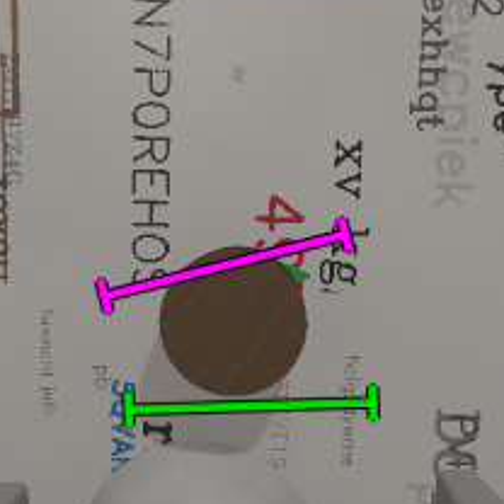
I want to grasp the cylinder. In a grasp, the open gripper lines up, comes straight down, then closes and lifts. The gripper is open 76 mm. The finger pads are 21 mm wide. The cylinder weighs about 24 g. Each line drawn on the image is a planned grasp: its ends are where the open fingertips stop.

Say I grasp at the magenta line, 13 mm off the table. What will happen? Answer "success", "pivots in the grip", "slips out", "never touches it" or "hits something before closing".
success
